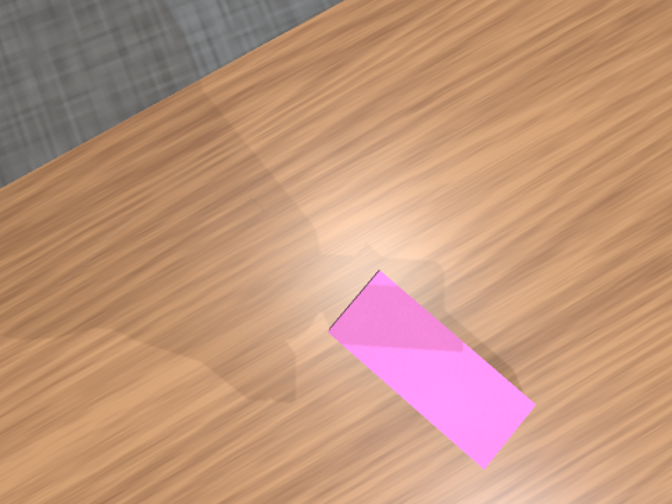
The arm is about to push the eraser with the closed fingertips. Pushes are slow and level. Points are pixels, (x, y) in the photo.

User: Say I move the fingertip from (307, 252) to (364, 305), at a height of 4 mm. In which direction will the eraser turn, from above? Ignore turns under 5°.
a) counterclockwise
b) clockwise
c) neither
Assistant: c
